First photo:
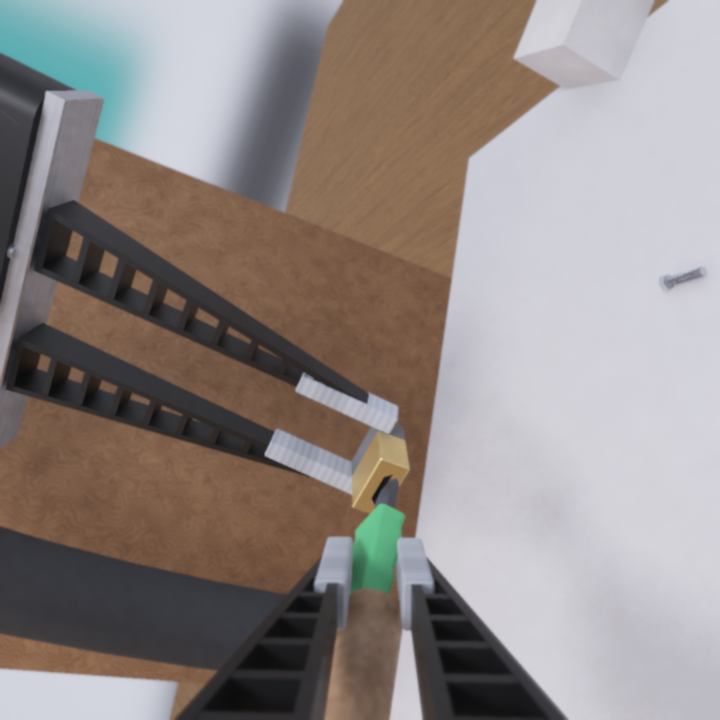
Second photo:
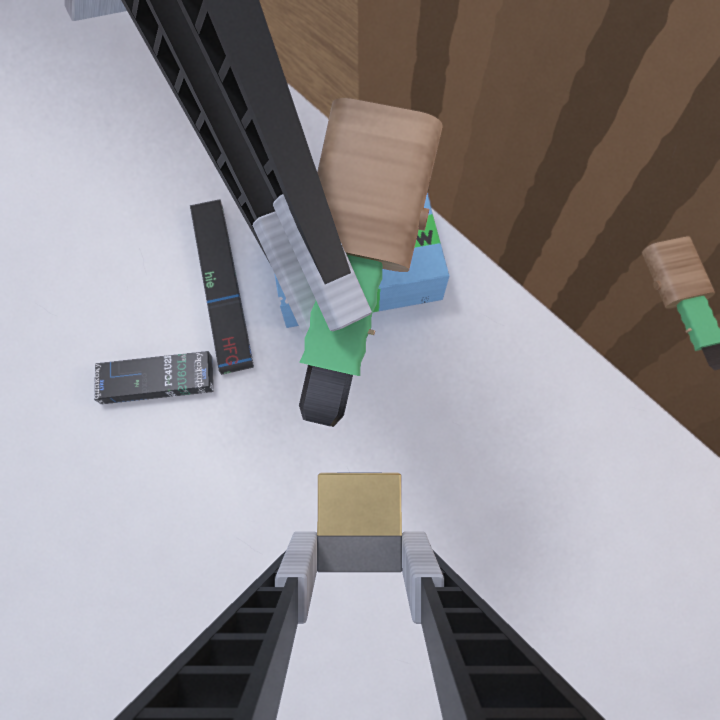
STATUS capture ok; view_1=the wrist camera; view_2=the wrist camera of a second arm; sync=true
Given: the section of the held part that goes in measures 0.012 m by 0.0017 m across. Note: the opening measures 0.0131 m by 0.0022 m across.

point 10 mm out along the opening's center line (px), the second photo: (359, 433)
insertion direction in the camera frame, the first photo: [-0.03, -0.47, 0.88]
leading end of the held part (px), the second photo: (317, 423)
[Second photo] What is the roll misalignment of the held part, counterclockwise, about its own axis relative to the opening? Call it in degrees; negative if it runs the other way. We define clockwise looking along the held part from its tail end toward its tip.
-4
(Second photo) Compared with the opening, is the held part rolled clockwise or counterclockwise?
clockwise
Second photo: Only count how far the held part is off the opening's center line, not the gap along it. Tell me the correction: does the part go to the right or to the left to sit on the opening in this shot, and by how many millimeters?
To the right, 10.7 millimeters
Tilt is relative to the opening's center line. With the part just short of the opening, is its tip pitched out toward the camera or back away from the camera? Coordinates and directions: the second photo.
Back away from the camera
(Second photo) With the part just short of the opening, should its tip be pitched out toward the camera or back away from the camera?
Out toward the camera
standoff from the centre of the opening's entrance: 12.5 mm
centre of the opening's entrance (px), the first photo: (380, 488)
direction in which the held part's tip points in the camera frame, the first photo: [0.19, -0.58, 0.79]
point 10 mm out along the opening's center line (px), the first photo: (382, 510)
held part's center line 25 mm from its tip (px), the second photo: (339, 327)
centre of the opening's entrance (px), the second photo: (359, 472)
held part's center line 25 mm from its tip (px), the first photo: (372, 557)
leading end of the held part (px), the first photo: (387, 485)
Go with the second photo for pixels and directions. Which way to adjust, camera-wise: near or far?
Far.
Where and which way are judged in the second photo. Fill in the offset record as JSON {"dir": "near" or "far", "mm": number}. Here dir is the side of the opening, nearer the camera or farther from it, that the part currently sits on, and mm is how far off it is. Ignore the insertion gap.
{"dir": "near", "mm": 3.2}
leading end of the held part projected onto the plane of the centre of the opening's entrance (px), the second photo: (317, 473)
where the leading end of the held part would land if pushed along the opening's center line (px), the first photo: (385, 459)
